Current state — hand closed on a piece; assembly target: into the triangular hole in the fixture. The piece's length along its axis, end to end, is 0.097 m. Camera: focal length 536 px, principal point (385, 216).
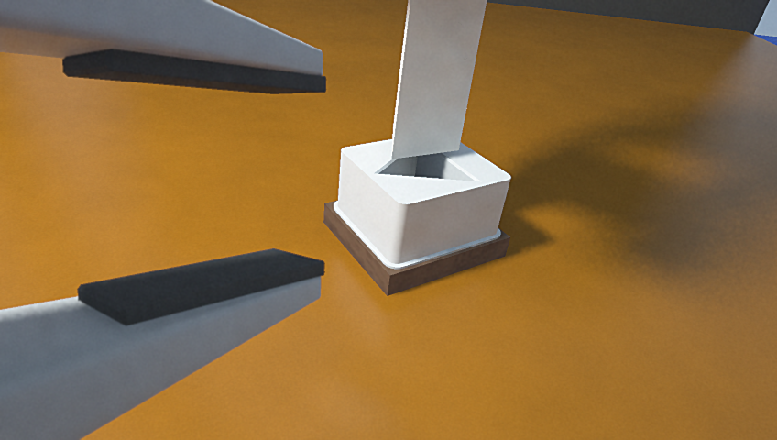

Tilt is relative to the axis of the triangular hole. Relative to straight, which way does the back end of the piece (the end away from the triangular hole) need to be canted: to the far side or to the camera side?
Camera side
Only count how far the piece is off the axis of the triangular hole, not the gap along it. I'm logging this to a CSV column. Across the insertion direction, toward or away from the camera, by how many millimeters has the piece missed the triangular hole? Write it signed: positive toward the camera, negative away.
-10
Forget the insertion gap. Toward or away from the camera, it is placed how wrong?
Too far away from the camera
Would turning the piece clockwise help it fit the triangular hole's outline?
Yes.
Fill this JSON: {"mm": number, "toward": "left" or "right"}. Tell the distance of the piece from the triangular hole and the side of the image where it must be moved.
{"mm": 6, "toward": "right"}
